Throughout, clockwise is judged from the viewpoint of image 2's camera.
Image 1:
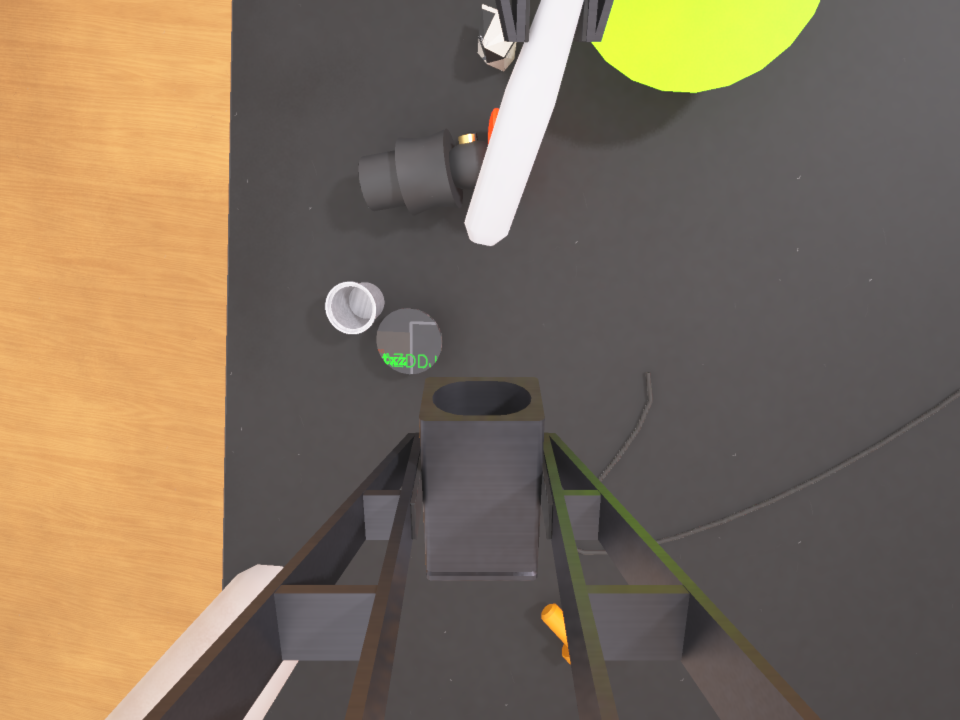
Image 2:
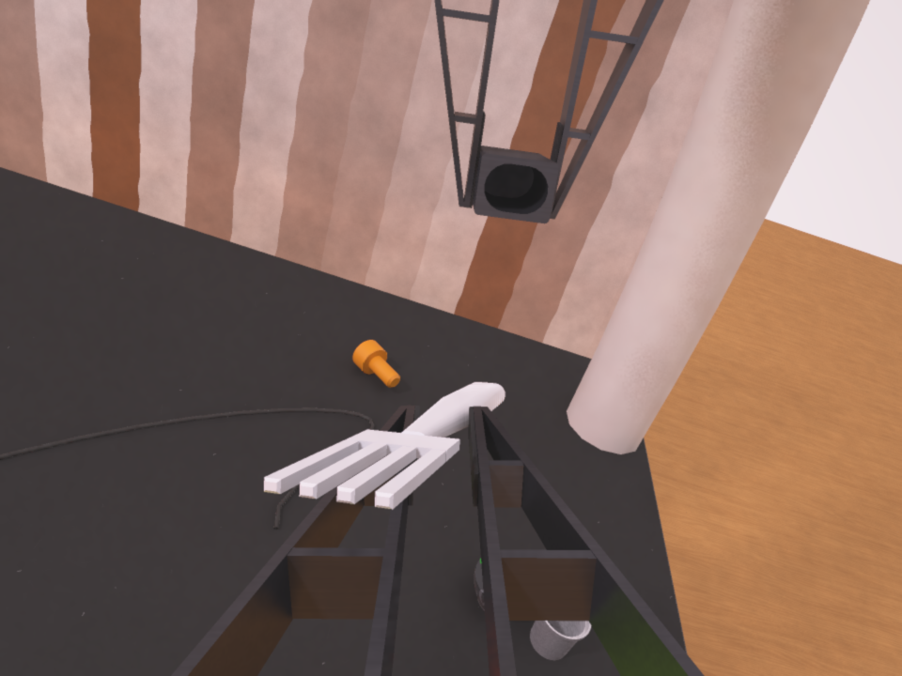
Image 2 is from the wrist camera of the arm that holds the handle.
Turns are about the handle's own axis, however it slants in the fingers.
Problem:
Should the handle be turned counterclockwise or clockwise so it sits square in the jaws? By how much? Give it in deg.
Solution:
counterclockwise, 2.4 degrees
